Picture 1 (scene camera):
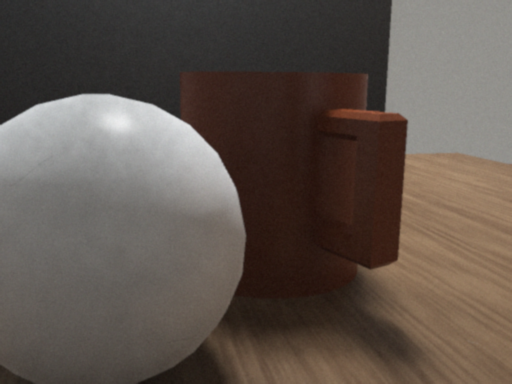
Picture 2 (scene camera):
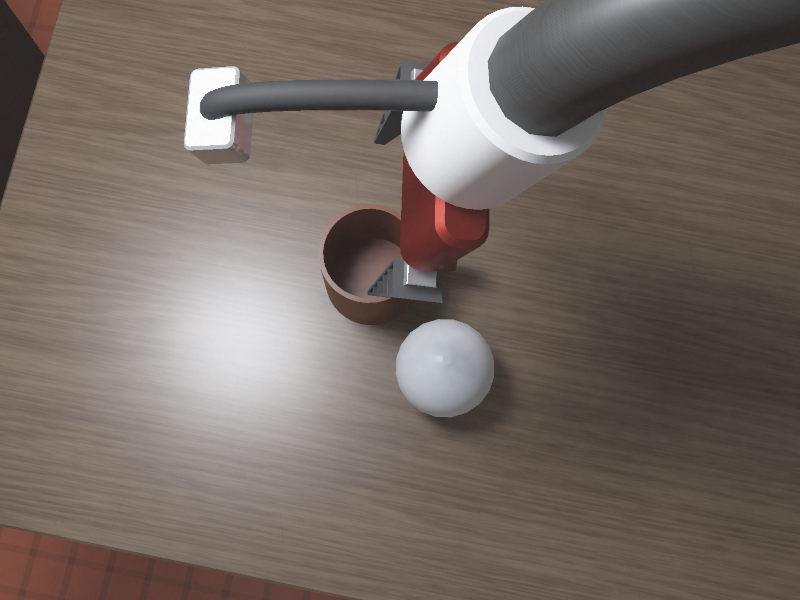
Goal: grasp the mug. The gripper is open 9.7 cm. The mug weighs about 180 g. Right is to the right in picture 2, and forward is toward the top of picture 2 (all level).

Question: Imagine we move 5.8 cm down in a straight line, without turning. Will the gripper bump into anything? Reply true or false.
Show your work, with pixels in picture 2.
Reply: Path of the gripper's tip: (376, 216) to (377, 242)
Height above the table: 16.4 cm to 10.5 cm
Nothing is in the way.
Answer: false
